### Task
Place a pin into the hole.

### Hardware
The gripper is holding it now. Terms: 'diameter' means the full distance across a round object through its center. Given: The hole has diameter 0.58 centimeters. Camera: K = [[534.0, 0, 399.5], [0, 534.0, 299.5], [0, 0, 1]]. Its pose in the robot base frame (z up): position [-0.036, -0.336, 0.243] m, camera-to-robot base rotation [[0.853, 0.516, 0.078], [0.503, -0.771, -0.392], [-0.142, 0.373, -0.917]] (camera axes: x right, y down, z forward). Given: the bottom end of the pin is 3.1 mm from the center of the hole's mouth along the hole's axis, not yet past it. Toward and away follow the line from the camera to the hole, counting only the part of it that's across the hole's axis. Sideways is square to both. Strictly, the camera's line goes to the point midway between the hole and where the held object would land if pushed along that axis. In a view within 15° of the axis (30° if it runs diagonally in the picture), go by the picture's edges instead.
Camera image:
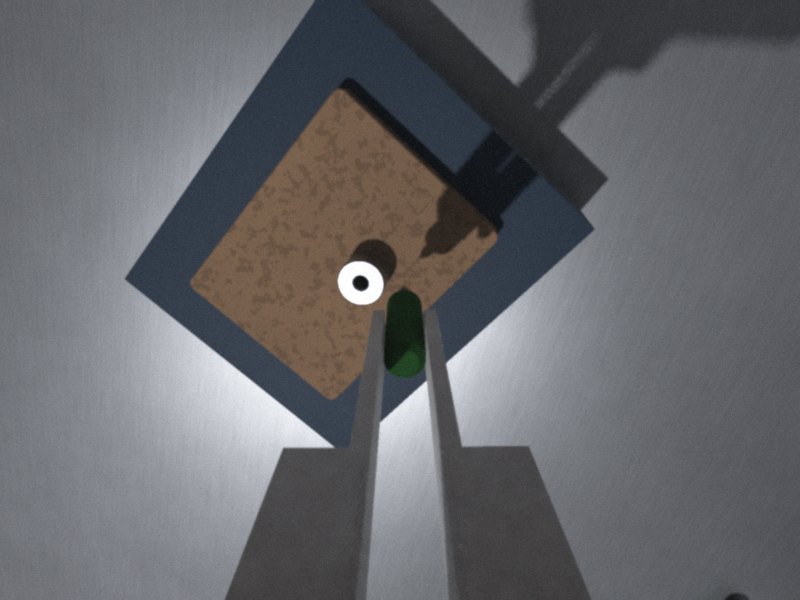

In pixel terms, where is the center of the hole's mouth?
(360, 283)
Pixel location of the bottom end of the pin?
(404, 286)
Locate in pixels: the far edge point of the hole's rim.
(357, 289)
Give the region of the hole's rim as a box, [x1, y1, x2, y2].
[353, 276, 367, 290]
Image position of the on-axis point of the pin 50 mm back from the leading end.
(404, 349)
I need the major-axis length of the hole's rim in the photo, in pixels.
15 px
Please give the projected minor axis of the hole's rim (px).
14 px
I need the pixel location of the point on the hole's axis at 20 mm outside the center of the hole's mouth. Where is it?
(348, 303)
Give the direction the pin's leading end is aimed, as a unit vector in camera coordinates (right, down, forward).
[0.00, -0.39, 0.92]
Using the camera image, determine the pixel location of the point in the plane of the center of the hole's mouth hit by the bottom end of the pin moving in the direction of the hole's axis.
(405, 283)
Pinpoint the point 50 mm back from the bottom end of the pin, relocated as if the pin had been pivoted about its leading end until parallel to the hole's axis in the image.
(380, 347)
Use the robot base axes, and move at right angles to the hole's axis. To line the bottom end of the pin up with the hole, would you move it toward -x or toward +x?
-x
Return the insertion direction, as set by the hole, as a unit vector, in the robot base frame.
[0.00, 0.00, -1.00]
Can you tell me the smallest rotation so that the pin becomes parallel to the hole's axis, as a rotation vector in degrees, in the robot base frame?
[4, -7, 0]
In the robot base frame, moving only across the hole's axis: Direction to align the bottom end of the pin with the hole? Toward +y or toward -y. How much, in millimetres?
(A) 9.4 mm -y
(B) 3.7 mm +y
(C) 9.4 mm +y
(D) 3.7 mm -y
A
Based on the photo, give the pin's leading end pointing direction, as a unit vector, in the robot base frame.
[-0.12, -0.06, -0.99]
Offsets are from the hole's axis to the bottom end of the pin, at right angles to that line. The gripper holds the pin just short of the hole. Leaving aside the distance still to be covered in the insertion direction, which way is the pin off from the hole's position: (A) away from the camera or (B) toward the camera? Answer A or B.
B
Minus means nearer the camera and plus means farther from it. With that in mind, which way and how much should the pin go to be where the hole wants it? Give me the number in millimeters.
+8.1 mm
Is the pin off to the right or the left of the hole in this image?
The right
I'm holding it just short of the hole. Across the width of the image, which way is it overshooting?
To the right.
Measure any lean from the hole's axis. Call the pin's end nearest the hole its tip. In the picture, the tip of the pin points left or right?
left
